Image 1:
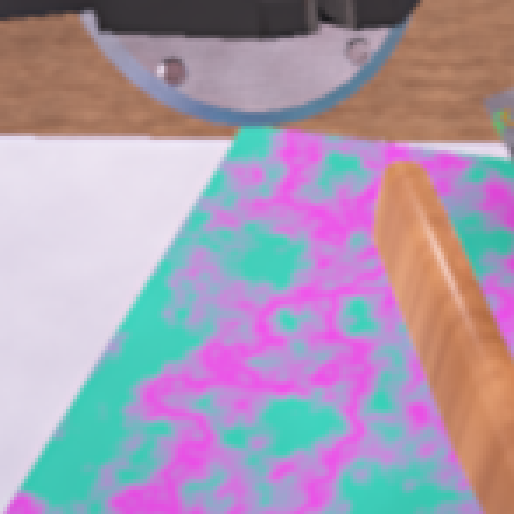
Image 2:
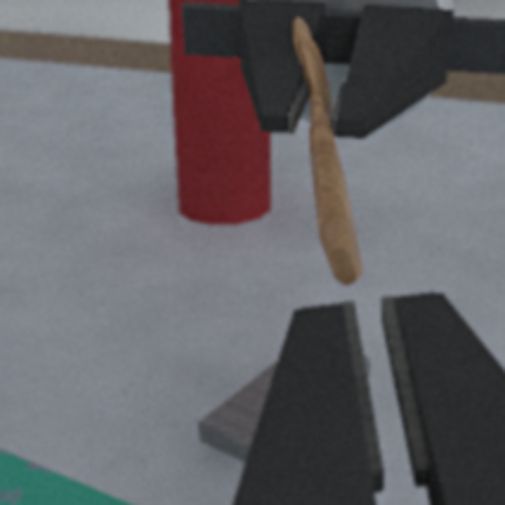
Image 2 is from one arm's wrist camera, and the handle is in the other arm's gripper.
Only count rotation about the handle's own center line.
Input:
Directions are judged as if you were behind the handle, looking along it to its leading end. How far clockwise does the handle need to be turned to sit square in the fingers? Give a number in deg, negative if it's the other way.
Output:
-20
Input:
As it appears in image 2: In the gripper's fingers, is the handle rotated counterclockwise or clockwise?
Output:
counterclockwise
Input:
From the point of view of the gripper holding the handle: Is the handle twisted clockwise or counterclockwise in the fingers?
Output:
clockwise
